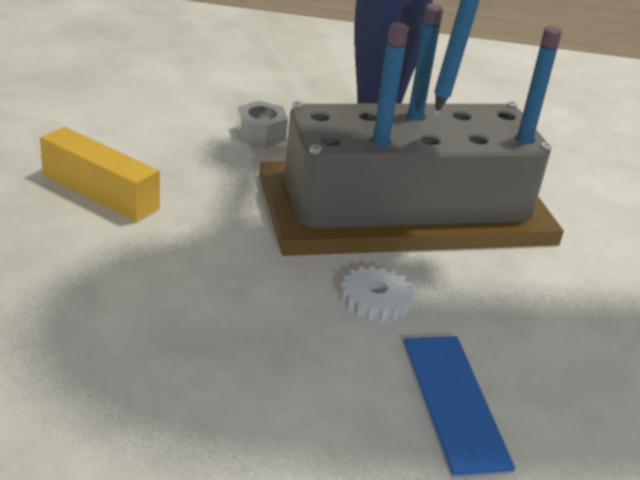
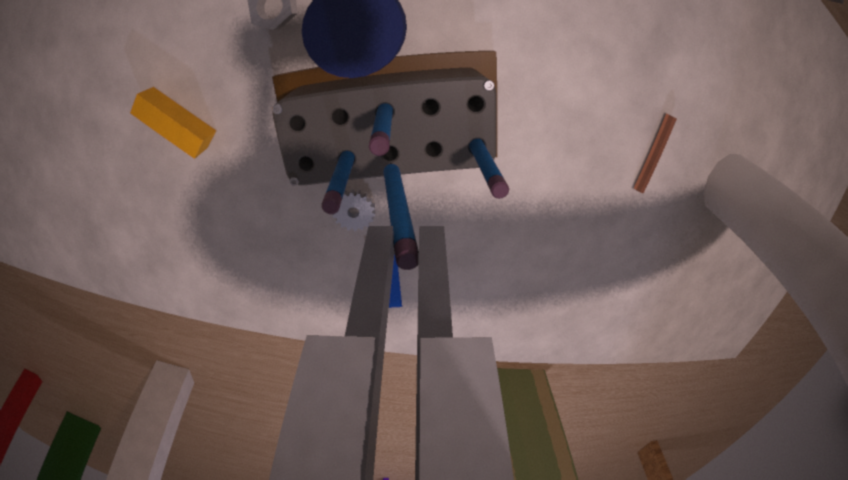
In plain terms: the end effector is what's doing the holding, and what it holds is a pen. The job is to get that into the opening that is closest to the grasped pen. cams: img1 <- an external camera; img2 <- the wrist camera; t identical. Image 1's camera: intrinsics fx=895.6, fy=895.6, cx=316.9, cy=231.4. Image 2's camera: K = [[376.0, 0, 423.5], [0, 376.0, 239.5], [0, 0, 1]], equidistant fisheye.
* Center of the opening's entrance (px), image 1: [430, 139]
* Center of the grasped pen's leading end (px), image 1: [436, 115]
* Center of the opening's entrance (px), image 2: [389, 153]
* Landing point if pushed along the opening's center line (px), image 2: [390, 154]
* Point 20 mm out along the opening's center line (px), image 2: [389, 165]
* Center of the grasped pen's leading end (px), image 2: [390, 163]
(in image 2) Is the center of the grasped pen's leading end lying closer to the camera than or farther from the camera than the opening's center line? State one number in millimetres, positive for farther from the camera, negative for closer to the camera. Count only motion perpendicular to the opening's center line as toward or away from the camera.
0
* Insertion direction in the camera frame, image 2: [-0.05, -0.56, 0.83]
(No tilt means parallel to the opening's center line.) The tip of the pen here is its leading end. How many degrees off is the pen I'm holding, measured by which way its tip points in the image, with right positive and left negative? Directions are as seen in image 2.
-5°
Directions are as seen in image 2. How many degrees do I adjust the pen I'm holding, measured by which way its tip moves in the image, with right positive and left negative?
5°
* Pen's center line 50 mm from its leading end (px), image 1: [460, 31]
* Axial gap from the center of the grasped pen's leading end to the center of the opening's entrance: 16 mm
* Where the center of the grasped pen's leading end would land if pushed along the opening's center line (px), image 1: [431, 139]
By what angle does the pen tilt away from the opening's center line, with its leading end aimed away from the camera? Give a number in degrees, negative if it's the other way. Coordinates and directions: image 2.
1
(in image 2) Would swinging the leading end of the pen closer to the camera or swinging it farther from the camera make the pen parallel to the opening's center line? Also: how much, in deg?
Closer, 1°
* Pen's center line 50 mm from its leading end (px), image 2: [396, 199]
